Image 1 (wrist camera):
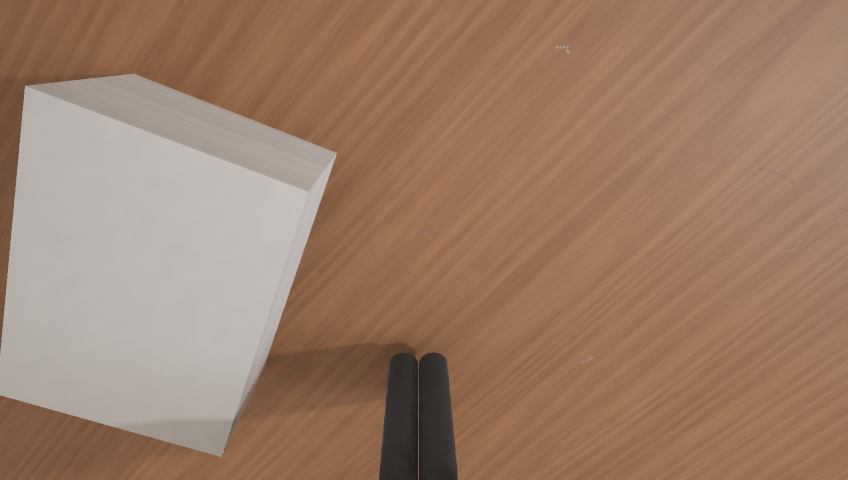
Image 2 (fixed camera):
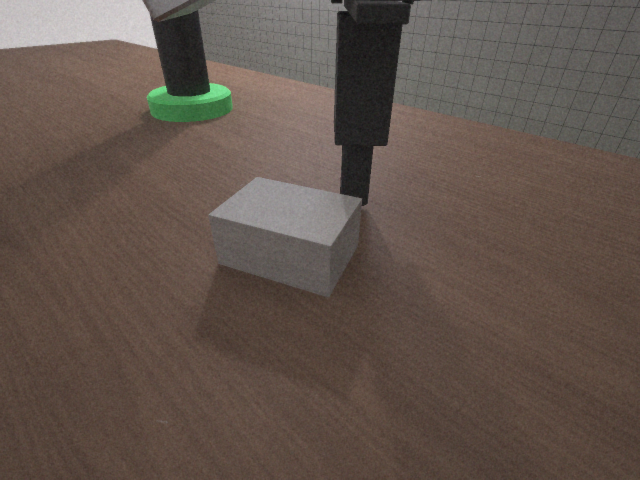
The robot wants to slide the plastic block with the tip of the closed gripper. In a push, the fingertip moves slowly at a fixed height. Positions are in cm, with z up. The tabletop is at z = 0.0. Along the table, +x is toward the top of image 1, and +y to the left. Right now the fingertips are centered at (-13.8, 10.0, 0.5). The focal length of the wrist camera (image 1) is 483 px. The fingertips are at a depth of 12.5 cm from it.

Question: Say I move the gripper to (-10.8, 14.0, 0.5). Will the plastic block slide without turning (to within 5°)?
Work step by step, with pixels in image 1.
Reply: The push goes from (418, 377) to (244, 275).
In image 1, it goes mostly left.
The center of mass is at (177, 265). Projected to the push's height, it's at (198, 247).
The push's line passes through the center of mass.
Pushing left, through the center of mass, slides it with almost no turn.
Answer: Yes.

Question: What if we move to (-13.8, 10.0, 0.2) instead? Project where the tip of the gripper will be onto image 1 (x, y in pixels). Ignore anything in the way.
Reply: (418, 369)
